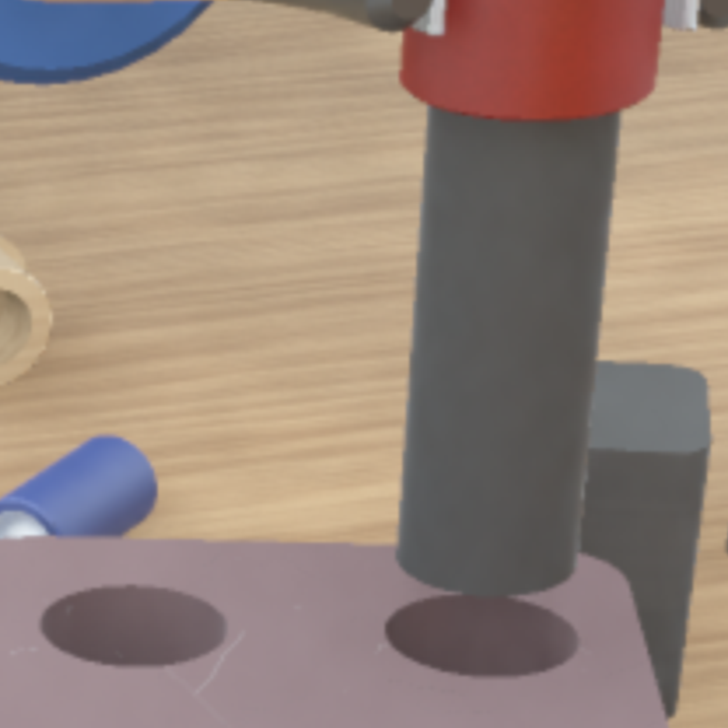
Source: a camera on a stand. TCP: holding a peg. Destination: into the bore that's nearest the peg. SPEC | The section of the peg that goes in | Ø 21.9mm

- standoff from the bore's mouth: 10 mm
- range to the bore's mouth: 43.7 cm
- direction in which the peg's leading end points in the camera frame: [0.05, 0.88, 0.48]
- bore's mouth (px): (481, 634)
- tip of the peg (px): (485, 558)
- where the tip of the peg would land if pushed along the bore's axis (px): (478, 634)
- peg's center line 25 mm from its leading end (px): (501, 371)
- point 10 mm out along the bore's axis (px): (488, 563)
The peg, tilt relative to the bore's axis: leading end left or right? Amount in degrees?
1° right
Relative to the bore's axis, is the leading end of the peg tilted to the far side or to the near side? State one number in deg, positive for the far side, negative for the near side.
0
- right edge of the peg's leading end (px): (576, 564)
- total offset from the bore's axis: 0 mm
